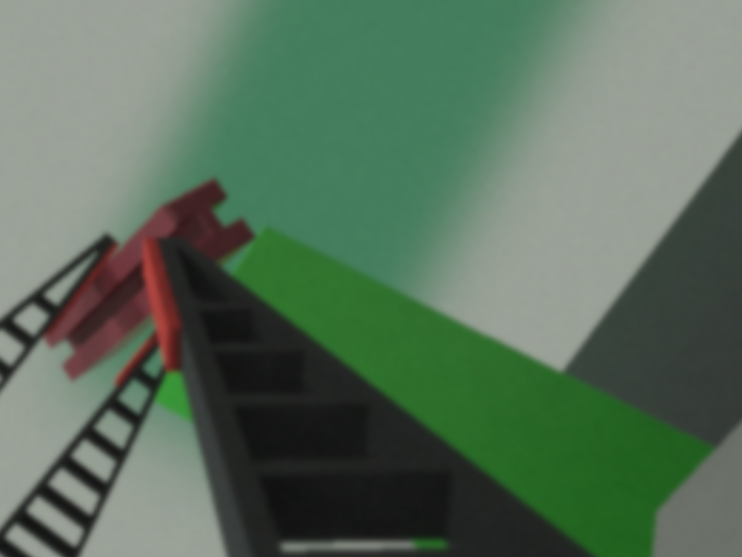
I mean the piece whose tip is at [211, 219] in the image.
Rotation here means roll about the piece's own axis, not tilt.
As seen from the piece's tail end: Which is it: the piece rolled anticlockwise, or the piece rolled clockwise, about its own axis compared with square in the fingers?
anticlockwise
